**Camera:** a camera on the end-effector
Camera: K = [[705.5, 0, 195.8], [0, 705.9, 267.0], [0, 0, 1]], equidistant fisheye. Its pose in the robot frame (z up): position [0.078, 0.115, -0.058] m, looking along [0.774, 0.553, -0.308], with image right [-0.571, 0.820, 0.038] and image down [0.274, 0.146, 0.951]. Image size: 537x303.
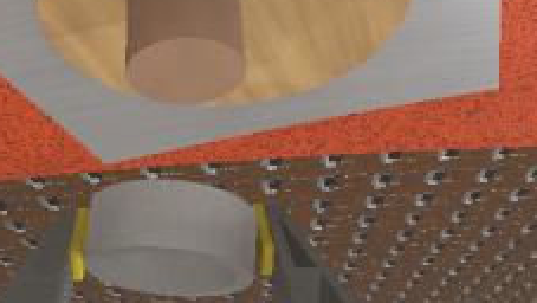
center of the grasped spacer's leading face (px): (174, 212)
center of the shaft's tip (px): (186, 73)
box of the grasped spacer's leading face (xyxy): [92, 178, 256, 240]
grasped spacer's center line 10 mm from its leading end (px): (169, 259)
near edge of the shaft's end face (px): (185, 37)
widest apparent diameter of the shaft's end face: 121 px
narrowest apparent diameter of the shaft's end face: 66 px
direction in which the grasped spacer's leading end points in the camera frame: [0.08, -0.95, 0.29]
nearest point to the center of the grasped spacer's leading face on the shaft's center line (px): (191, 200)
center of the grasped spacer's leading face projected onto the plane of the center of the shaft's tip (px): (170, 89)
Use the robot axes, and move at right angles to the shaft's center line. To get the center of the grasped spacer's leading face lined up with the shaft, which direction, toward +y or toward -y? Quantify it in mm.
-y, 0.6 mm
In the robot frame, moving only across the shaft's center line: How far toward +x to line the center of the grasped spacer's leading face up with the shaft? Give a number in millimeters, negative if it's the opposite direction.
-7.0
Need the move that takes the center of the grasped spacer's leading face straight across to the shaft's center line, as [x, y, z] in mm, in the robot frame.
[-7.0, -0.6, 0.0]
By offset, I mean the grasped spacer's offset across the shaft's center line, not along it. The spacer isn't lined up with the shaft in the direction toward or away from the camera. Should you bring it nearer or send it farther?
Nearer
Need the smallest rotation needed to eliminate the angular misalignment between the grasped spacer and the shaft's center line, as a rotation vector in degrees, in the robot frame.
[-5, -5, 0]
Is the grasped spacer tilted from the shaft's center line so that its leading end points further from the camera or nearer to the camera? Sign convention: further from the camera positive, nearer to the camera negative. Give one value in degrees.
-1
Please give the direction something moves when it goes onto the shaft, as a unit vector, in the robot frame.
[0.00, 0.00, -1.00]
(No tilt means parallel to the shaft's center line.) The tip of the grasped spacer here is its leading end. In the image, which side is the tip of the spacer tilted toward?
Right
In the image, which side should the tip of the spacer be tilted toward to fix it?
Left
